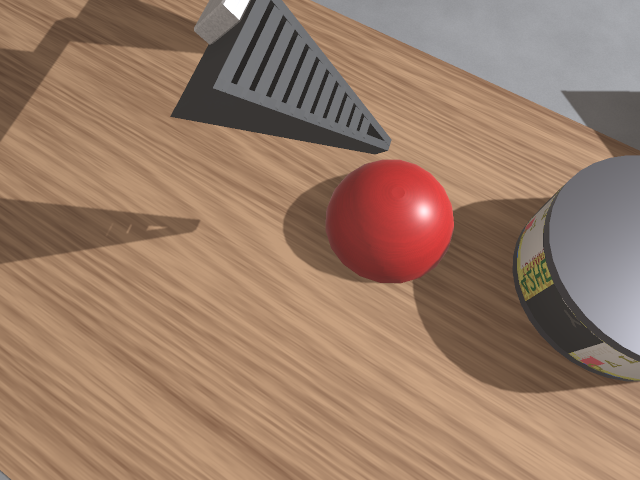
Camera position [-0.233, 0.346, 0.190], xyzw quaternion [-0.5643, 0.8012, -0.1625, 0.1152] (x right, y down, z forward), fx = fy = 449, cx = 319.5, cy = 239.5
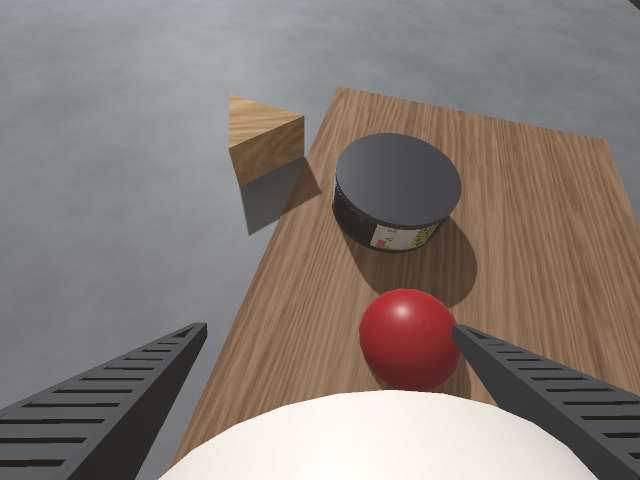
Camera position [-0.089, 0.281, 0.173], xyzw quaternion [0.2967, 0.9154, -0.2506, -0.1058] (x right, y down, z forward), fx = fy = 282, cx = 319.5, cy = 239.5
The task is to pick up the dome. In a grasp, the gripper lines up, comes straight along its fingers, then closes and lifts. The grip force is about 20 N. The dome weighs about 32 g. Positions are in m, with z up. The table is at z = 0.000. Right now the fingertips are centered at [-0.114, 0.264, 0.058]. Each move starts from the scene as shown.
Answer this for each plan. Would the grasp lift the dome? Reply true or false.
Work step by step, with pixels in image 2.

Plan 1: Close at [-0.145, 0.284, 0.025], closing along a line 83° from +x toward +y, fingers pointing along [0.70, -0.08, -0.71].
Open fingertips: [346, 267] and [469, 445]
Their height above the table: 0.025 m
Way in: clear.
The fingers overlap it by 0.008 m from their tips.
They meet a corner or a slope.
That's too steep for friction to hold.
Answer: false

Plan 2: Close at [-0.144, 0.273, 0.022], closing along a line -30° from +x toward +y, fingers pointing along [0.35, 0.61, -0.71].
Open fingertips: [288, 338] and [467, 317]
Their height above the table: 0.022 m
Way in: clear.
The fingers overlap it by 0.010 m from their tips.
They meet a corner or a slope.
That's too steep for friction to hold.
Answer: false

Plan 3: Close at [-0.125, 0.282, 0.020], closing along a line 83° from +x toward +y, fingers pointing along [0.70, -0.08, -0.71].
Open fingertips: [316, 285] and [429, 472]
Their height above the table: 0.020 m
Way in: clear.
Between the pads: nothing. They close 0.007 m to the side of it.
Answer: false
